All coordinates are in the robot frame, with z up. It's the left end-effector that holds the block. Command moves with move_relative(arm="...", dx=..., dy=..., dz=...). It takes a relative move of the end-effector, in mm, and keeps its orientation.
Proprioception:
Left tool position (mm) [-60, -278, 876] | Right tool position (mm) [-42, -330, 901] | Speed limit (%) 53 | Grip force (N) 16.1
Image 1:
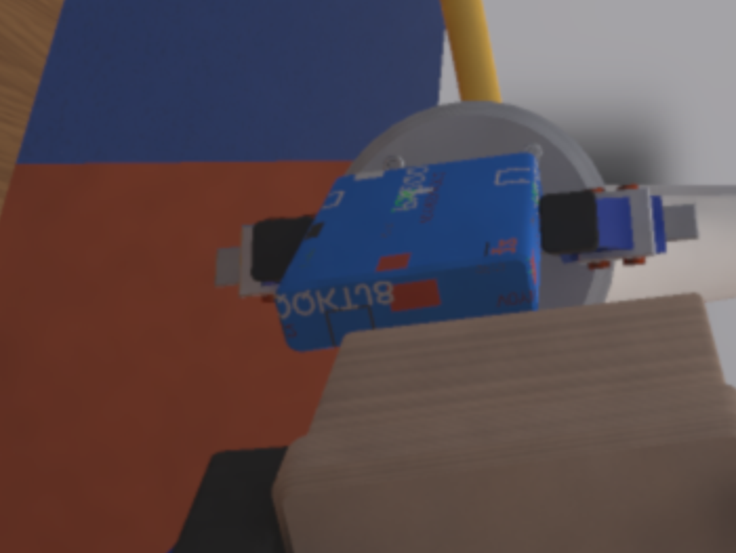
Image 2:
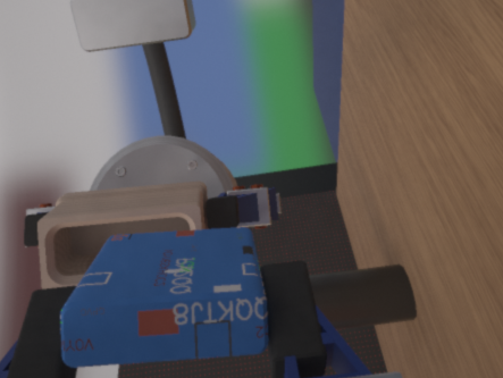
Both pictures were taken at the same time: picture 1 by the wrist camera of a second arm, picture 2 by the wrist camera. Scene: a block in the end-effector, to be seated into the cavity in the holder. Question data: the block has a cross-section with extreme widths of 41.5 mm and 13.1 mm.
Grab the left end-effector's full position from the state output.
[-60, -278, 876]
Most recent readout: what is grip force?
16.1 N
